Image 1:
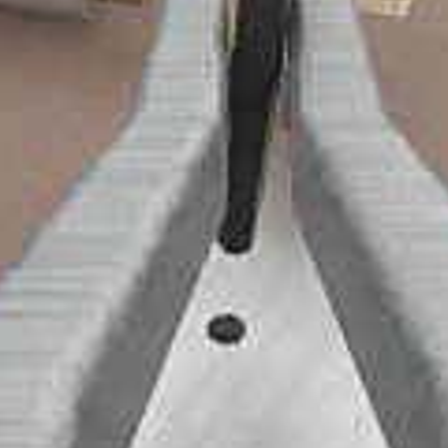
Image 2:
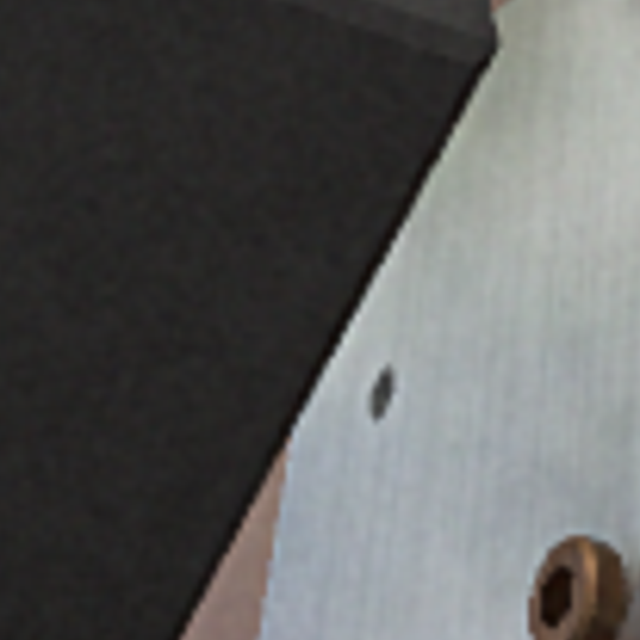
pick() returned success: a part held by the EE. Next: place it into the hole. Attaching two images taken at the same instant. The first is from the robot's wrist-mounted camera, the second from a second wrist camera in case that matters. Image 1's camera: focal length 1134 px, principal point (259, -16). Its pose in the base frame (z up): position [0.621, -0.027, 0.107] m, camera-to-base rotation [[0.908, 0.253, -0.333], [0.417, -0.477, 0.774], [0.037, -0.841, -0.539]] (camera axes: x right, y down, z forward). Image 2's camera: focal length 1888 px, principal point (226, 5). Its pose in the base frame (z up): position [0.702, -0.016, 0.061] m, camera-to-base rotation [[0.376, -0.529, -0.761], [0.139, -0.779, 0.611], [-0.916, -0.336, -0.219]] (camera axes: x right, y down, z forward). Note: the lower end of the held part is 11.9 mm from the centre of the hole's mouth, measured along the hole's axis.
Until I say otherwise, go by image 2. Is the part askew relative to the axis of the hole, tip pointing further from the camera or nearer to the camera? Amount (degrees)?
Unclear from this view: somewhere between 0° and 31° further. A closer look or another angle would help.
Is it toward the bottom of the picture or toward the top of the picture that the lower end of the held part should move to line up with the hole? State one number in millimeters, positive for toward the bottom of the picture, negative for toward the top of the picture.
1.1
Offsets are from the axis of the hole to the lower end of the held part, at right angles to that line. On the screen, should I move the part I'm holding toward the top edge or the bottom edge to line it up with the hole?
bottom
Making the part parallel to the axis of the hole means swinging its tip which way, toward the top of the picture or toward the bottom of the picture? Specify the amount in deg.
Unclear from this view: probably between 28° up and 4° down. A closer look or another angle would help.
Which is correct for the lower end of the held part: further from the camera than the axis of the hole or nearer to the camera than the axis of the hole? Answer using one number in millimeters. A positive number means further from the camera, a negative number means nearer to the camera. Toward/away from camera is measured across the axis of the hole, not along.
0.5
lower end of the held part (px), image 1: (235, 241)
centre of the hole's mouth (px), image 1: (226, 329)
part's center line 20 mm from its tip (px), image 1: (254, 94)
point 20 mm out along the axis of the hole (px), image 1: (230, 189)
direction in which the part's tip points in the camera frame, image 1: [-0.10, 0.81, 0.58]
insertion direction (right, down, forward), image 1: [-0.04, 0.84, 0.54]
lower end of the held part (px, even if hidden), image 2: (234, 330)
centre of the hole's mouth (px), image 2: (381, 393)
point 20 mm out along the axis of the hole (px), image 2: (126, 312)
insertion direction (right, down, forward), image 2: [0.92, 0.34, 0.22]
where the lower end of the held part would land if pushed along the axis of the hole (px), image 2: (383, 378)
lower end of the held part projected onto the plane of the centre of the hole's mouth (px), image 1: (232, 321)
